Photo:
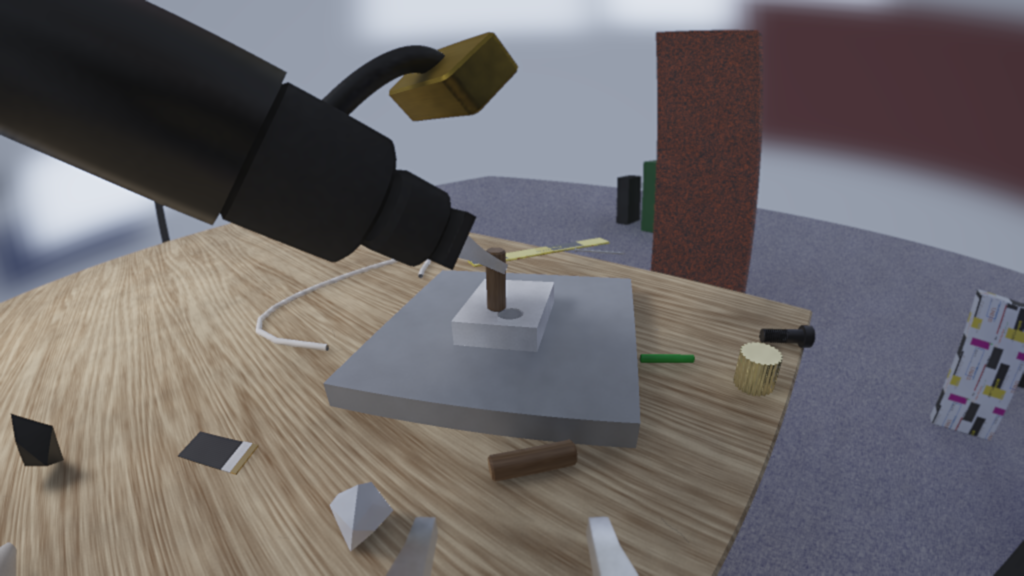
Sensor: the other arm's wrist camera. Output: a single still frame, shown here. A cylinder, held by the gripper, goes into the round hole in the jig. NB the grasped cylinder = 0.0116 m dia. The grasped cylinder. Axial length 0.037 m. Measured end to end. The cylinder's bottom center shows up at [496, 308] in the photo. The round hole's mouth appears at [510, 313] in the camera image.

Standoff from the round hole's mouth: 0.4 mm
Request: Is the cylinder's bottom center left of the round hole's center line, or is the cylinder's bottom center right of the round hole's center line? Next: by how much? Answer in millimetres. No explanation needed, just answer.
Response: Left, 7.9 mm
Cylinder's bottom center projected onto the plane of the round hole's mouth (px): [496, 308]
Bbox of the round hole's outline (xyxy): [498, 308, 522, 319]
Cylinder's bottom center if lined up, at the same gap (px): [510, 313]
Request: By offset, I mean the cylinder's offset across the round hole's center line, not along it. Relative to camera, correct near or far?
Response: Near
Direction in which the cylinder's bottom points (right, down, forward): [0.00, 0.92, 0.40]
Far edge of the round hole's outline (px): [509, 308]
